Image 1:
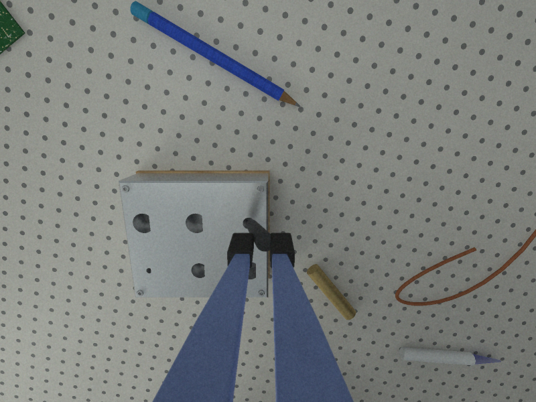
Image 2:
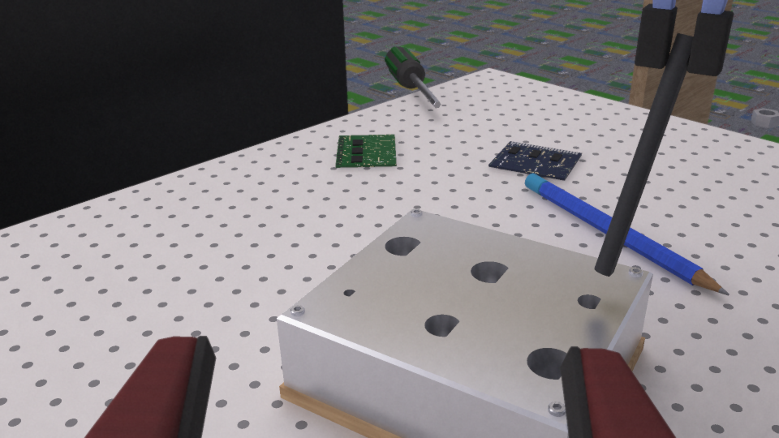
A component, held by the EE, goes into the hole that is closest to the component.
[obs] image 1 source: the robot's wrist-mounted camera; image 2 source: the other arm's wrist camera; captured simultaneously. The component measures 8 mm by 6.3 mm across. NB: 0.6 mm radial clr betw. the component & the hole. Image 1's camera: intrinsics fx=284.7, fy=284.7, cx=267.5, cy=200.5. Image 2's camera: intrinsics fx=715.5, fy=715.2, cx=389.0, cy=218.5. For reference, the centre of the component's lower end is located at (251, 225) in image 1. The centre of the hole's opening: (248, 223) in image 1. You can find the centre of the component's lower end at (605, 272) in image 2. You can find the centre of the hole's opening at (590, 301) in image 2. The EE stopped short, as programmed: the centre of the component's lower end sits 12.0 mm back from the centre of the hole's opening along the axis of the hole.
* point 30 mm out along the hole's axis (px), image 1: (245, 239)
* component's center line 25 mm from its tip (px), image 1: (254, 228)
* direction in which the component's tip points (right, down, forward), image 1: [-0.12, 0.00, 0.99]
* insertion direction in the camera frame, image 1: [0.00, -0.27, 0.96]
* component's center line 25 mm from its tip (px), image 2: (628, 207)
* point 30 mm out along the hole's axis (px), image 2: (600, 230)
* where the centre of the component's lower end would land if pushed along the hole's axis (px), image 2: (601, 299)
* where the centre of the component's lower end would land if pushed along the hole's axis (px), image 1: (252, 219)
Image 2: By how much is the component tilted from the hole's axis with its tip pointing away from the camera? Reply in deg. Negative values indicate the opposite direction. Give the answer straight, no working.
-14
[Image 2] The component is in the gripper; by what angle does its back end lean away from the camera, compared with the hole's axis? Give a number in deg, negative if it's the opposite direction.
+14
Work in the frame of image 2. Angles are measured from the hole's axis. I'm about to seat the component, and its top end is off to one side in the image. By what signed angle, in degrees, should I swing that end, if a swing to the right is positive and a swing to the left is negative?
-10°
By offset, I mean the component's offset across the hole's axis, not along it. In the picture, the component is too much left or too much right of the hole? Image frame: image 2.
Too much right
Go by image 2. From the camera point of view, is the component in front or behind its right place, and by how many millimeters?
Behind, 2.4 mm
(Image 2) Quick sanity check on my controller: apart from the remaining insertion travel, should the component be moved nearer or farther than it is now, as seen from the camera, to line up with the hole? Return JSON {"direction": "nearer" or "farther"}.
{"direction": "nearer"}
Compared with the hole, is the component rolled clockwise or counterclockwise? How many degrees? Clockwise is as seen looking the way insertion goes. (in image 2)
0°
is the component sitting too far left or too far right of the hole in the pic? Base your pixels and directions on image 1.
too far right
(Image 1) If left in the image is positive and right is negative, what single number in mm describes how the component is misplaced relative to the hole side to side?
-2.4 mm
